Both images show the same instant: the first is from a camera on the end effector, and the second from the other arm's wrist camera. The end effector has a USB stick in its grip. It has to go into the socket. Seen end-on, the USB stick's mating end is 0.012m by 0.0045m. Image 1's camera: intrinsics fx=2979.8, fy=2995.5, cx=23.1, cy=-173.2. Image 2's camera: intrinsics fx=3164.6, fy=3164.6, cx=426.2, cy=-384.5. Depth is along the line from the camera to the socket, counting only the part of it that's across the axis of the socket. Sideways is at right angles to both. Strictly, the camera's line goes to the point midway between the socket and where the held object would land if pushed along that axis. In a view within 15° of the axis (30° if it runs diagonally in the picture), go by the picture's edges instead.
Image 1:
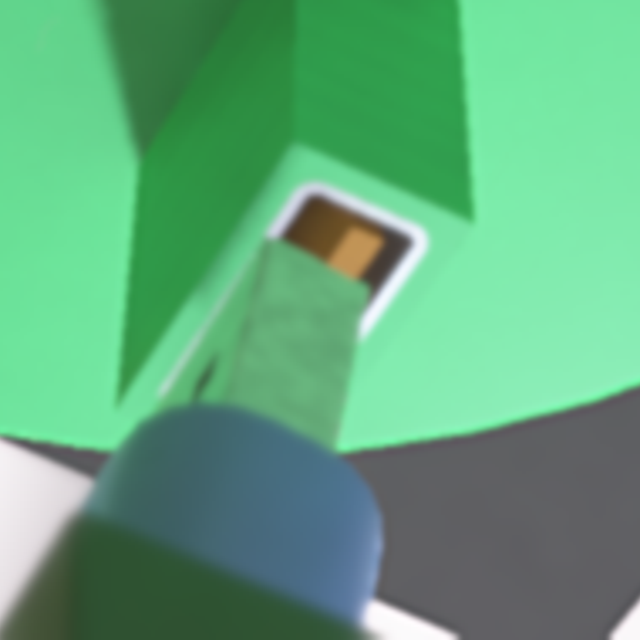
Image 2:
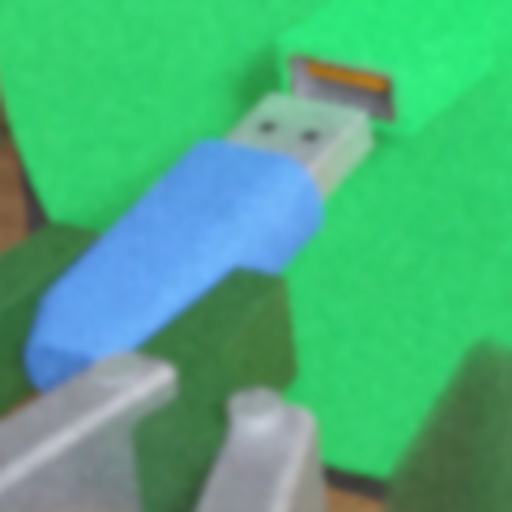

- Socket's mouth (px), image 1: (290, 321)
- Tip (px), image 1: (249, 364)
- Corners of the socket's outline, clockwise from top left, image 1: (310, 187), (420, 237), (271, 447), (165, 401)
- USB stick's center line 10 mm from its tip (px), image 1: (206, 532)
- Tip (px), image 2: (322, 118)
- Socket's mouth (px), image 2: (342, 87)
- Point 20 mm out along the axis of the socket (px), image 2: (229, 172)
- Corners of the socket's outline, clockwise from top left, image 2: (291, 55), (389, 77), (393, 120), (295, 97)
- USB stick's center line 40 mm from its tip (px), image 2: (95, 354)
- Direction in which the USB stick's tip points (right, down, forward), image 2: [0.51, -0.43, 0.74]
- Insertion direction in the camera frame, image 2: [0.54, -0.30, 0.79]
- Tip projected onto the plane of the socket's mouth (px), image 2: (342, 103)
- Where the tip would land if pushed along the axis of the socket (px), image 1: (251, 302)
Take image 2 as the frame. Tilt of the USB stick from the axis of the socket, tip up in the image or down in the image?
Up
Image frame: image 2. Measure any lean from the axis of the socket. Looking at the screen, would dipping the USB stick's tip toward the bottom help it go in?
Yes
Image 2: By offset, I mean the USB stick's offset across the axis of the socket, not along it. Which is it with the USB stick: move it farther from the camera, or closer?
Move it closer to the camera, 1.2 mm.
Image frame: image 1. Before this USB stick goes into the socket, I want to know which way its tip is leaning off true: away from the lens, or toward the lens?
Away from the lens
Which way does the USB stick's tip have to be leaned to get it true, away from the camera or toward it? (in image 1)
Toward
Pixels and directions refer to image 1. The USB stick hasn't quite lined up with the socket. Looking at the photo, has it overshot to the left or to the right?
It has overshot to the left.
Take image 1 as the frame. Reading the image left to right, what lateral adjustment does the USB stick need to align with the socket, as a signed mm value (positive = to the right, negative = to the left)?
+1.6 mm
